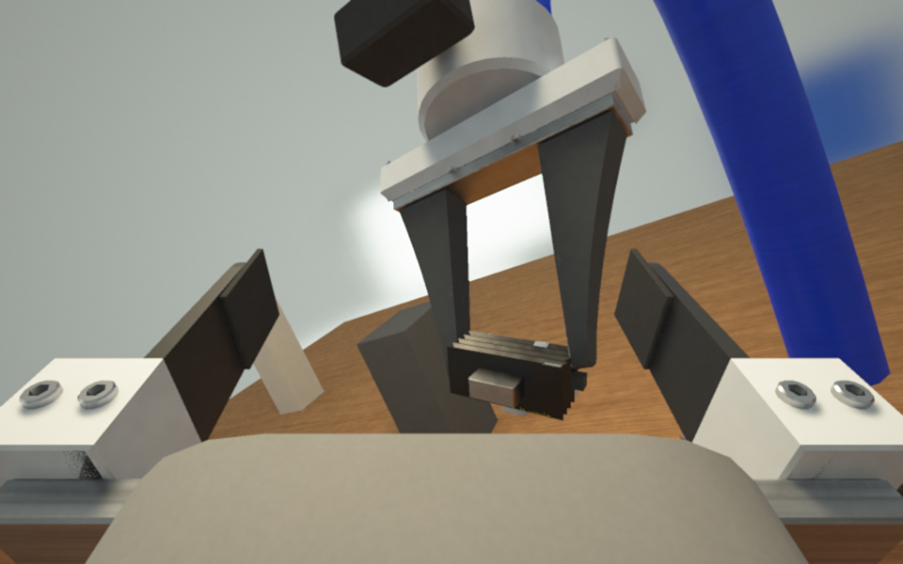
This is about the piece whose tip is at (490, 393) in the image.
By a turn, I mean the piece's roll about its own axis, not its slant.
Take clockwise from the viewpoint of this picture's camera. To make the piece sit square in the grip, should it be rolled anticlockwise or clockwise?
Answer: anticlockwise

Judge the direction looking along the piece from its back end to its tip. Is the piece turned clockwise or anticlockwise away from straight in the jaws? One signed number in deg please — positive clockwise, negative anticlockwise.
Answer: -19

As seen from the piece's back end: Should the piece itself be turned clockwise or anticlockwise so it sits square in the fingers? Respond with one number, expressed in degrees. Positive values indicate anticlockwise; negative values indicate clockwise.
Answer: -19
